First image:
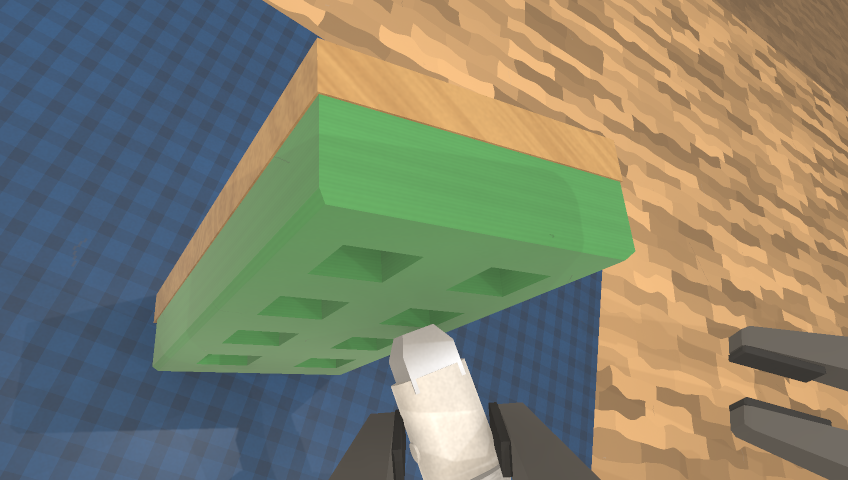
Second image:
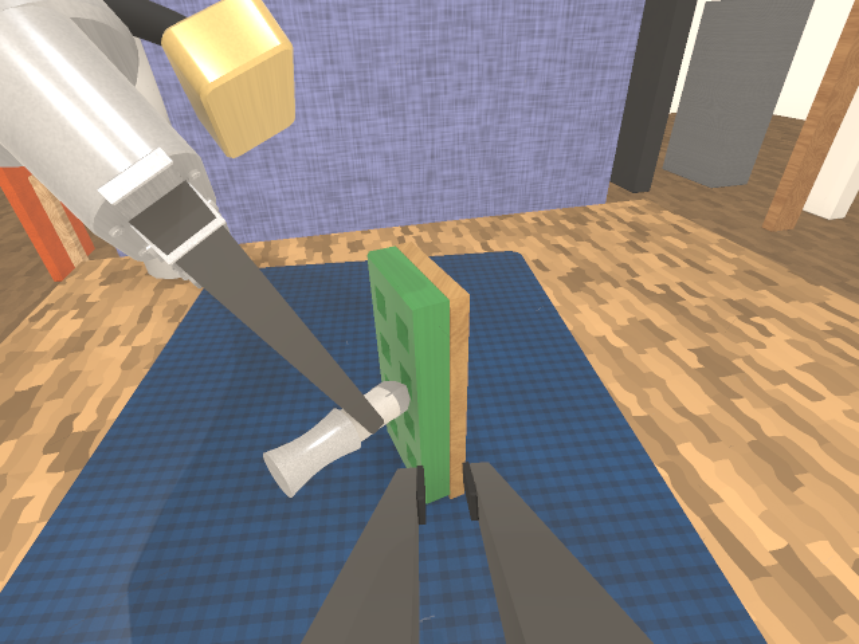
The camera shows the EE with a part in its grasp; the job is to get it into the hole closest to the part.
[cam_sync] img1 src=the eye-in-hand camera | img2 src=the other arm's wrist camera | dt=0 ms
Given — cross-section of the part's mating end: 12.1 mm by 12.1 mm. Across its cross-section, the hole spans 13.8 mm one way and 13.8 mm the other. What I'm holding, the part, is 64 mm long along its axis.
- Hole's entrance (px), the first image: x=420, y=318
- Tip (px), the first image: x=413, y=331
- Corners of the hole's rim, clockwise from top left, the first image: x=378, y=324, x=410, y=308, x=464, y=313, x=430, y=327
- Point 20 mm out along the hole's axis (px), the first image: x=427, y=413
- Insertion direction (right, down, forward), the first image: [-0.07, -0.93, 0.37]
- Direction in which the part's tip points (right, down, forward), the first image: [-0.34, -0.93, 0.15]
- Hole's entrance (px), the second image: x=405, y=381
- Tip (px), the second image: x=403, y=390
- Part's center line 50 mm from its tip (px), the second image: x=309, y=453
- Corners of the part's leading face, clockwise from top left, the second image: x=396, y=381, x=406, y=385, x=410, y=399, x=400, y=394
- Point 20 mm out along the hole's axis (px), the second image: x=363, y=394
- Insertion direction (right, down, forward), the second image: [0.91, -0.26, 0.32]
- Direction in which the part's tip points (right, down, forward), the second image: [0.72, -0.43, 0.55]
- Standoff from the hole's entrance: 1.8 mm
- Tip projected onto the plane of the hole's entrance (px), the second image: x=406, y=389
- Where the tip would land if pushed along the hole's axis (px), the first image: x=412, y=323

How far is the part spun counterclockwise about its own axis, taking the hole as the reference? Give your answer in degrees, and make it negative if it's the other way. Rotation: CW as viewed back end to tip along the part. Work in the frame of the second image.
16

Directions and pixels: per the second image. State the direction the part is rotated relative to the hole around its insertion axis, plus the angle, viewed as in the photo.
counterclockwise, 16°

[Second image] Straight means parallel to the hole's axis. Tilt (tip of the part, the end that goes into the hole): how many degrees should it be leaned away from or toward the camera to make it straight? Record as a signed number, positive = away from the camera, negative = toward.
-14°

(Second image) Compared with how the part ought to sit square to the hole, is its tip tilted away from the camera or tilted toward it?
Away from the camera

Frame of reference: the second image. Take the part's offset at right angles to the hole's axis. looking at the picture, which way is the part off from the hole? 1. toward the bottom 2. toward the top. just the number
1

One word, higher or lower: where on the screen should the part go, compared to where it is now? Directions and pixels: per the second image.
higher

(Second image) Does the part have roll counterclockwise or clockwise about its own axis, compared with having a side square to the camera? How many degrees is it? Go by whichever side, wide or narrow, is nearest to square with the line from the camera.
Clockwise, 33°

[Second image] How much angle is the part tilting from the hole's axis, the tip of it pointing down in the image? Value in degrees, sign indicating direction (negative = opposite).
-14

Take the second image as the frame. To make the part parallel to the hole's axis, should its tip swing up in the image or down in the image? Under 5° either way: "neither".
Down

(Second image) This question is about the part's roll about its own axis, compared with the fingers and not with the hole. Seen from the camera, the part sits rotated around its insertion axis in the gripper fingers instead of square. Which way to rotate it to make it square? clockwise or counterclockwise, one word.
counterclockwise

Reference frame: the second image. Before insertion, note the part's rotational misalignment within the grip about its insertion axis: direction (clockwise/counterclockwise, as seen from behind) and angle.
Clockwise, 20°

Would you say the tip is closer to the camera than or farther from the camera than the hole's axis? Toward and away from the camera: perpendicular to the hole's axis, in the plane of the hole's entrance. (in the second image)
Farther

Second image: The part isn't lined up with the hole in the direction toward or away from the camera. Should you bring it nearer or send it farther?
Nearer
